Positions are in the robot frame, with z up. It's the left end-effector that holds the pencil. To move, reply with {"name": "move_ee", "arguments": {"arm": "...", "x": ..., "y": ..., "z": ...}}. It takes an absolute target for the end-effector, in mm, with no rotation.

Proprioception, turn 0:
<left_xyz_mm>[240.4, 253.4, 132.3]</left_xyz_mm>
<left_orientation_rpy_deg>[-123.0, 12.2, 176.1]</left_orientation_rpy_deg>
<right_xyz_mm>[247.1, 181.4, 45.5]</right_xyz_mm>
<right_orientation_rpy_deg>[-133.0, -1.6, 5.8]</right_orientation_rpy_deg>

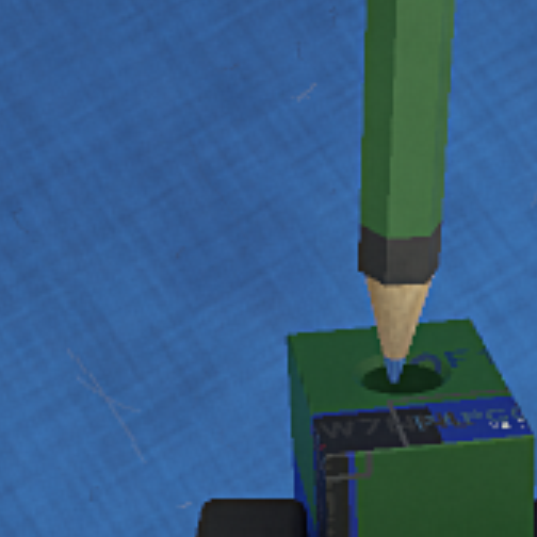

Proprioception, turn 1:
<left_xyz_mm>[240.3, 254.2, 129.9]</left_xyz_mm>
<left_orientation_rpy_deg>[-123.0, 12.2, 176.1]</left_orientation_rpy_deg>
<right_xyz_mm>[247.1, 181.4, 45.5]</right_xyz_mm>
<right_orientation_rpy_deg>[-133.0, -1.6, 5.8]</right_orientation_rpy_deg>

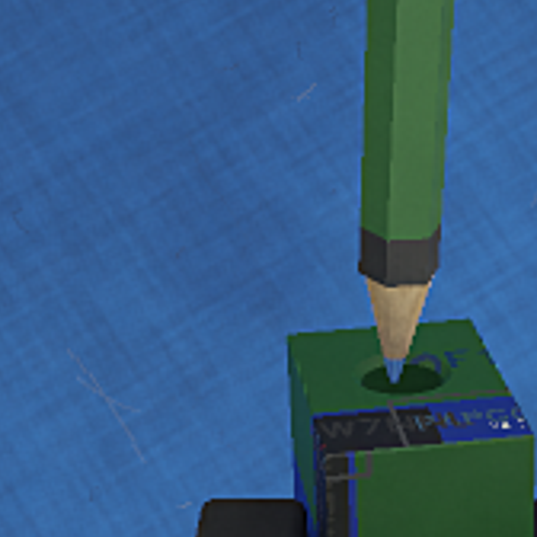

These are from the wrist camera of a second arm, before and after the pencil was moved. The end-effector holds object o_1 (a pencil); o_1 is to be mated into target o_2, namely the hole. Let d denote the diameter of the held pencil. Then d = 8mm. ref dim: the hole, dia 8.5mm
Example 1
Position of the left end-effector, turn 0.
[240.4, 253.4, 132.3]
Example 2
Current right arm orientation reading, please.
[-133.0, -1.6, 5.8]
